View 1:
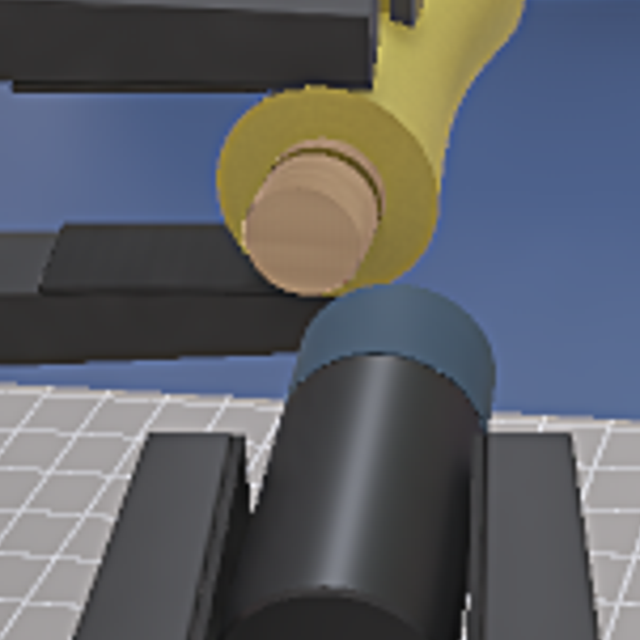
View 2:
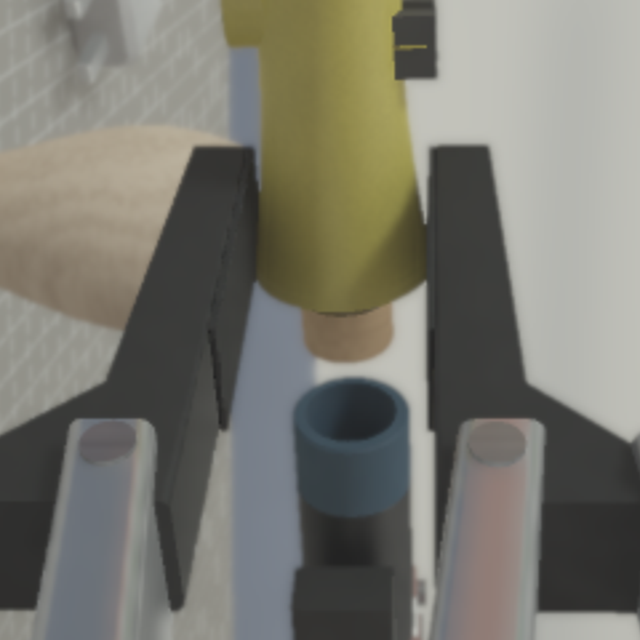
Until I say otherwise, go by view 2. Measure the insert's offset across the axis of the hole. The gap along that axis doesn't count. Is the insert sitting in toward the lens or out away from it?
in
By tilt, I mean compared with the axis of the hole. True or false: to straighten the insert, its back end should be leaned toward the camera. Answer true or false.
true
